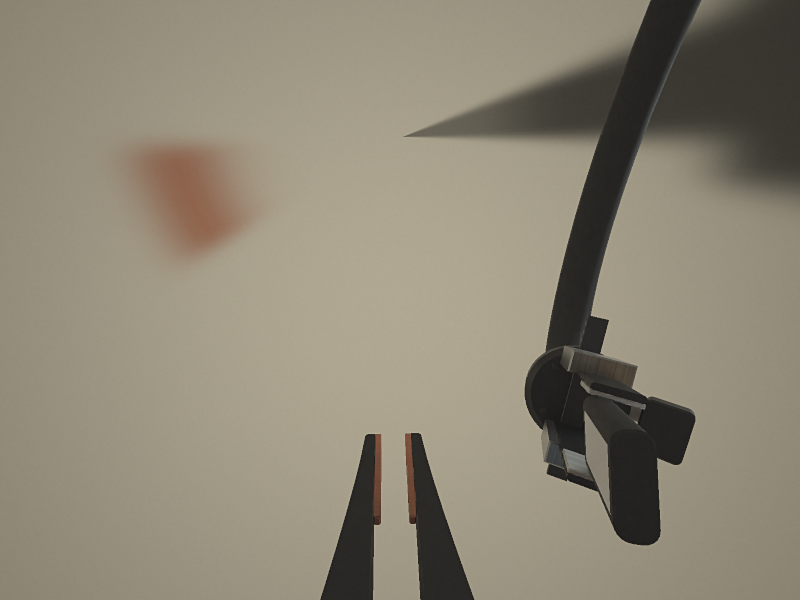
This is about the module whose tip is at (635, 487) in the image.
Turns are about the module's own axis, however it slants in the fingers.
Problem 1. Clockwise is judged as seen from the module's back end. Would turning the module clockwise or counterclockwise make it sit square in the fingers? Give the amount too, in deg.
counterclockwise, 15.4°
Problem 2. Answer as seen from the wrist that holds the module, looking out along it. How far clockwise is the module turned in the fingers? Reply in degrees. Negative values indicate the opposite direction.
15.4
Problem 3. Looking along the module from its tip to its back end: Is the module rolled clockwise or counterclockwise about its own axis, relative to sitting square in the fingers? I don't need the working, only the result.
counterclockwise
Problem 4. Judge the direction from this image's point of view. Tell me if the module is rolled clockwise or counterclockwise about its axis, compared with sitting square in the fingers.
counterclockwise
